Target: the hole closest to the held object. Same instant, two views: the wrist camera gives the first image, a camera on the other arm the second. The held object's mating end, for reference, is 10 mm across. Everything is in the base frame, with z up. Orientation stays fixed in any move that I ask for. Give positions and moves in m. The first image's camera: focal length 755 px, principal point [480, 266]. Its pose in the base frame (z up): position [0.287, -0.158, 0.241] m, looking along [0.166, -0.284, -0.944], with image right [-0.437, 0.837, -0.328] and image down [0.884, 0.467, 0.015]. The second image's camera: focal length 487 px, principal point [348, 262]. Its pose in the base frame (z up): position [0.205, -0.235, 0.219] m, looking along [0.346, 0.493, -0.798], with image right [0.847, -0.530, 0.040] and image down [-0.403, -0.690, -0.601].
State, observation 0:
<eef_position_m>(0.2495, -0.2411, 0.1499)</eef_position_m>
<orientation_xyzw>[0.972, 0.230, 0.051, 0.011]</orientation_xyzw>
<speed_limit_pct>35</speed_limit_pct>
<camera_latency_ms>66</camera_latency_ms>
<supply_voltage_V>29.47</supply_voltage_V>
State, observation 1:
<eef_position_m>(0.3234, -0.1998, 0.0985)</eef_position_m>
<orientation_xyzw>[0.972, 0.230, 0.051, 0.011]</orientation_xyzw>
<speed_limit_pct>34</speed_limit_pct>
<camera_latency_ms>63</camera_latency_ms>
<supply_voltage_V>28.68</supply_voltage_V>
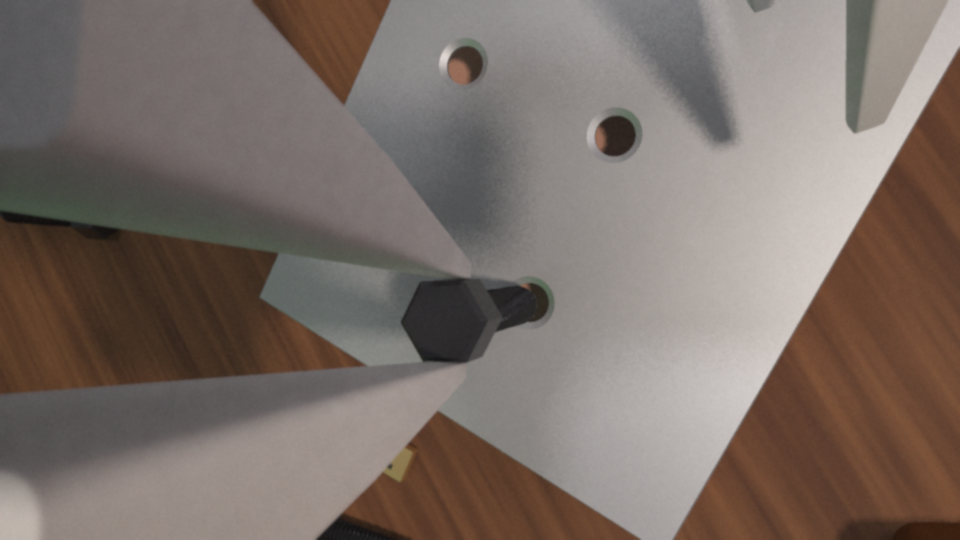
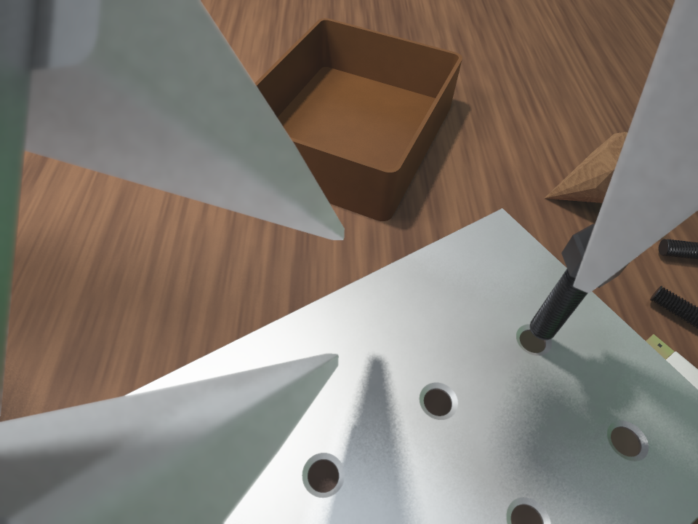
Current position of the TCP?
(0.3234, -0.1998, 0.0985)

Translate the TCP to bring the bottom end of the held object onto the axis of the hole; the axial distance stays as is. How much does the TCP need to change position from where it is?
(-0.0001, 0.0002, 0.0000)
